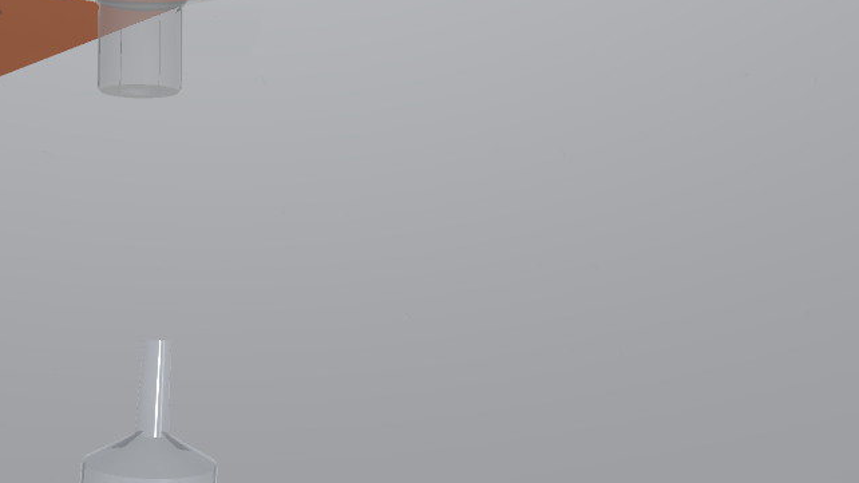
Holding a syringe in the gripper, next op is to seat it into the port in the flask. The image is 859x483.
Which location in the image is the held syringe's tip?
(157, 339)

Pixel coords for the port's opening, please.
(139, 91)

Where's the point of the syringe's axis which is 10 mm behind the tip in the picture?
(151, 429)

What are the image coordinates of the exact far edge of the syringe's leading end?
(157, 337)

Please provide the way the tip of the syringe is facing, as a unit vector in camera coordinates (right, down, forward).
[0.05, -0.99, 0.14]

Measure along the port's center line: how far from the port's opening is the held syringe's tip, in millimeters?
30 mm

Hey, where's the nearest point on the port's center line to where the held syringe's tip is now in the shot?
(136, 330)

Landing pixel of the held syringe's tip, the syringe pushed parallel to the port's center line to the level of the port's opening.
(160, 76)

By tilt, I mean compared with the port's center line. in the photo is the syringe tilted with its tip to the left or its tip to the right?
right

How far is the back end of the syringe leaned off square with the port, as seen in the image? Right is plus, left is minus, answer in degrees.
-3°

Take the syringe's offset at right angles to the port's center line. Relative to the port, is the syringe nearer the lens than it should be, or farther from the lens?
Nearer

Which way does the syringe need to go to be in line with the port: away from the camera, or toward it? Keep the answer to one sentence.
It needs to go away from the camera.

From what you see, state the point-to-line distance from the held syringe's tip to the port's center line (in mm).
11 mm
